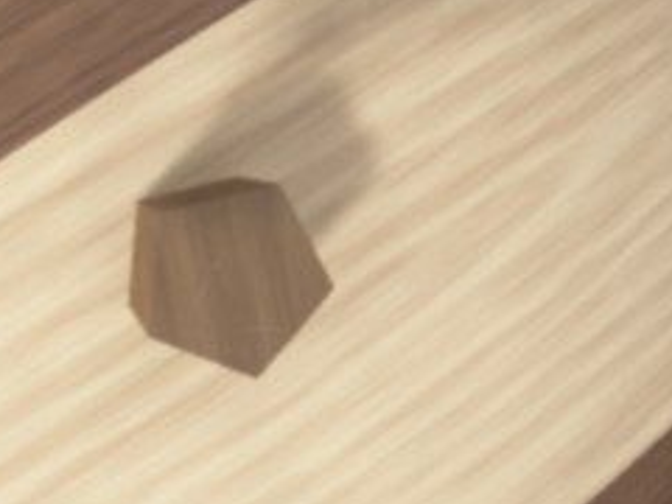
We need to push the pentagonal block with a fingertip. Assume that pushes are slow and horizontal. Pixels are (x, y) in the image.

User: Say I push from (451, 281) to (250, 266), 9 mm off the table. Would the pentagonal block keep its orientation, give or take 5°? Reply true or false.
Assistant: true
